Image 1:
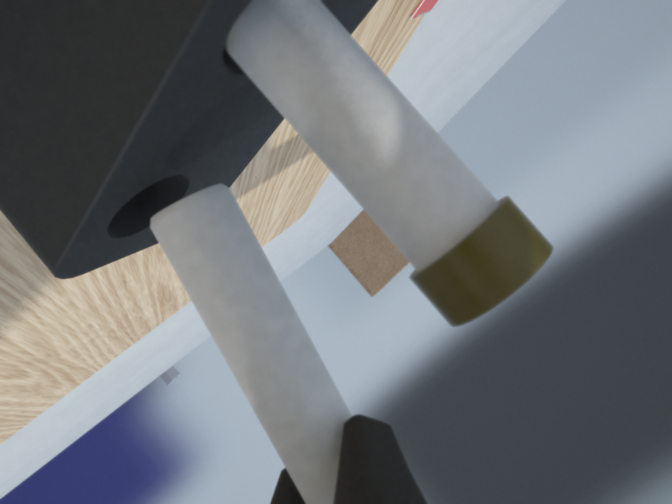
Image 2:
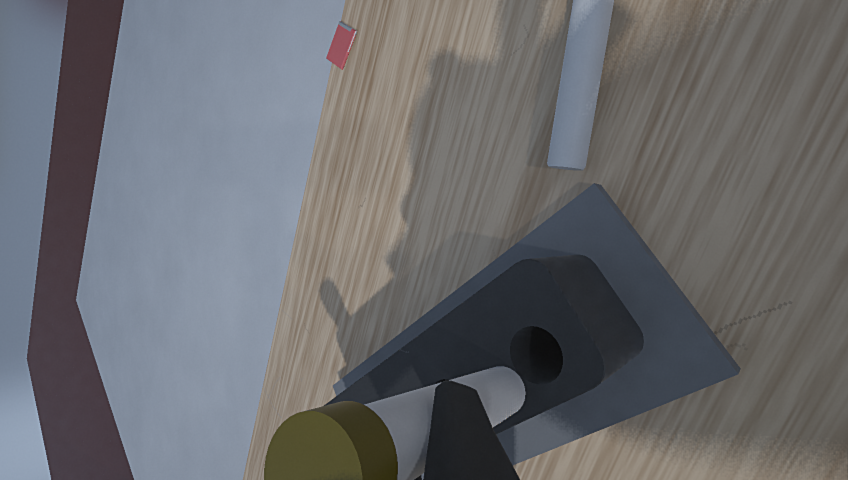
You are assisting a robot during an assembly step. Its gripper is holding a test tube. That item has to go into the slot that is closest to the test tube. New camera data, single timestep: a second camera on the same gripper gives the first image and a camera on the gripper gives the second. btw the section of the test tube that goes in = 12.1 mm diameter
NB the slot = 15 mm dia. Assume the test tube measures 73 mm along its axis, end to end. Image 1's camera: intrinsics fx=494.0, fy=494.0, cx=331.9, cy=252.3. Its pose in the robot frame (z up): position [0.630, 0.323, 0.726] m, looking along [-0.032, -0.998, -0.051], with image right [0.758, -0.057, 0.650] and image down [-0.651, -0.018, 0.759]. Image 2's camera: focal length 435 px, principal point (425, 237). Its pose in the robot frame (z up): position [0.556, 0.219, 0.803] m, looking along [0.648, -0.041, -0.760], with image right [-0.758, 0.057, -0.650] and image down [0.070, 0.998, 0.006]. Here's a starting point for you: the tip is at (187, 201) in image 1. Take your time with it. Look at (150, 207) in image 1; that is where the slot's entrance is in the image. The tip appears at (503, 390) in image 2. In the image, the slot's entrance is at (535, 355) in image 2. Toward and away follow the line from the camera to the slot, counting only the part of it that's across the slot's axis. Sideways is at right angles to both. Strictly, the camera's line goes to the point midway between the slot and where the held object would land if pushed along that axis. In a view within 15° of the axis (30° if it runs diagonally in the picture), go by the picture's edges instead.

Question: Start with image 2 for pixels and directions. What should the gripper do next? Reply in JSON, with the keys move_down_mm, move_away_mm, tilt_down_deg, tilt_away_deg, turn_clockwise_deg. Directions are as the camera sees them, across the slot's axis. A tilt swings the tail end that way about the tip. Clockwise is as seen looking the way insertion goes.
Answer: {"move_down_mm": -4.2, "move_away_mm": -10.0, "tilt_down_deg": 1, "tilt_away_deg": 16, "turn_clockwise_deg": 0}
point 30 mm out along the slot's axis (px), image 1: (272, 353)
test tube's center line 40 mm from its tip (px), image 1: (319, 441)
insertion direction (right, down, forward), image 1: [-0.65, -0.76, 0.05]
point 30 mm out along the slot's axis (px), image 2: (469, 385)
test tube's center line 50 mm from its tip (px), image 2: (408, 433)
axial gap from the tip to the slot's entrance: 6.0 mm
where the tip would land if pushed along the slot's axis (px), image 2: (514, 384)
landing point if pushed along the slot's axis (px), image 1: (160, 169)
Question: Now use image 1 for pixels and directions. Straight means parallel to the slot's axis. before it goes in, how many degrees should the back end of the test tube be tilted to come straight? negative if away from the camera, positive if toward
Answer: +12°
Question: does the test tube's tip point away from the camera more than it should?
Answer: no
